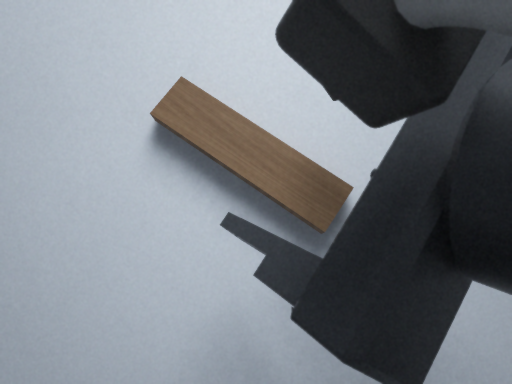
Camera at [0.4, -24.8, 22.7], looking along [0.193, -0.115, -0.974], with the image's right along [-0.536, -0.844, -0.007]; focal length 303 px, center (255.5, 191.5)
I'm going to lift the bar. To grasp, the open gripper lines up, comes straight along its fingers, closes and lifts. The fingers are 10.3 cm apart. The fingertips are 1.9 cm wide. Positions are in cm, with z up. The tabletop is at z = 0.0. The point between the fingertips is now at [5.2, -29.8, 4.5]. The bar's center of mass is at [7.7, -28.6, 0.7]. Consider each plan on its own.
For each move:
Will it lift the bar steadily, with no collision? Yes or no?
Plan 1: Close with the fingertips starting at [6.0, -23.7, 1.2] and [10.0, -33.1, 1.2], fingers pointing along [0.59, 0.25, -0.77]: Yes
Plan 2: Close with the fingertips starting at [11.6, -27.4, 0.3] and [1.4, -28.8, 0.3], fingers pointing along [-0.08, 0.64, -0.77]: No
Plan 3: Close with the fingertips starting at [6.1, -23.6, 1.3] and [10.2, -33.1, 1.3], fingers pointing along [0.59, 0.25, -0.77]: Yes
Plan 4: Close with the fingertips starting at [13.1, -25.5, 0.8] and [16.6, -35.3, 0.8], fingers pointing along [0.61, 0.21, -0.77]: No
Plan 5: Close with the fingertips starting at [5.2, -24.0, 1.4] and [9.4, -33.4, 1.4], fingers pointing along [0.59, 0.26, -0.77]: Yes
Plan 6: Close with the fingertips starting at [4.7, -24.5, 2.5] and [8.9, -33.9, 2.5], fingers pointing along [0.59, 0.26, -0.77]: No
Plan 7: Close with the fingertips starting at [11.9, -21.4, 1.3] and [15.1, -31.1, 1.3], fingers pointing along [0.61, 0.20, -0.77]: Yes
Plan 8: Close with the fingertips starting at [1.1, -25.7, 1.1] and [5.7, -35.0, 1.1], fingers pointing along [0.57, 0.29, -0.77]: Yes
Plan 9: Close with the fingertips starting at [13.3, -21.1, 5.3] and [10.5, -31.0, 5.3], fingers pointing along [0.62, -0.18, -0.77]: No
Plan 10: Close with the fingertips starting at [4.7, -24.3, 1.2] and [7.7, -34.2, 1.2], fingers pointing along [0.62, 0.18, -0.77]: Yes
